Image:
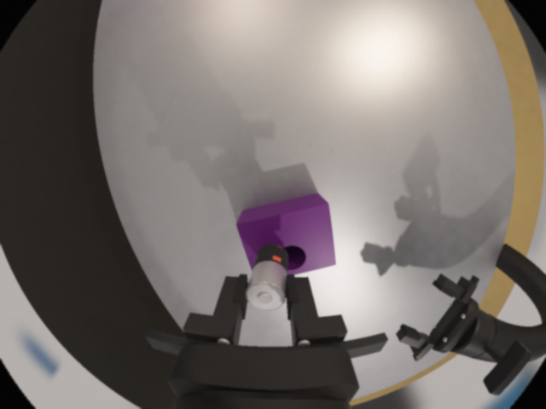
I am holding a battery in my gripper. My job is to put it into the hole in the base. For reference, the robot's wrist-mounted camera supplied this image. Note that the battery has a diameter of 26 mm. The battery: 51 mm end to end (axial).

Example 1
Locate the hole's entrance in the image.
(291, 258)

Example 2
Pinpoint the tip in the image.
(272, 256)

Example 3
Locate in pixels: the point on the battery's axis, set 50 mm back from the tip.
(265, 297)

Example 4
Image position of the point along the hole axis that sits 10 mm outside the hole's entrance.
(292, 264)

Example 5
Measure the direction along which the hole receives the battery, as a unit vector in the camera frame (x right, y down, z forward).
[0.00, -0.29, 0.96]

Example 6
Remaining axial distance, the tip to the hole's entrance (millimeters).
6 mm

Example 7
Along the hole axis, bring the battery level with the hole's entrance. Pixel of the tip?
(272, 253)

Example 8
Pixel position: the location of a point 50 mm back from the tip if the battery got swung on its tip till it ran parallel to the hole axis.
(272, 297)

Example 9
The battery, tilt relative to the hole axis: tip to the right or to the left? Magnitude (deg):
right, 6 degrees

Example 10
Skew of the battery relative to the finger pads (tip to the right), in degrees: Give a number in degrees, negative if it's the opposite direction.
6

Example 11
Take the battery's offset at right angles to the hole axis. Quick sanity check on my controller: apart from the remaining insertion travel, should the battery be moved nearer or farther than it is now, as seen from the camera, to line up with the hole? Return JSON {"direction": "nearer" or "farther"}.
{"direction": "farther"}

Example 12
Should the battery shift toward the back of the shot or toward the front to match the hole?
Toward the back
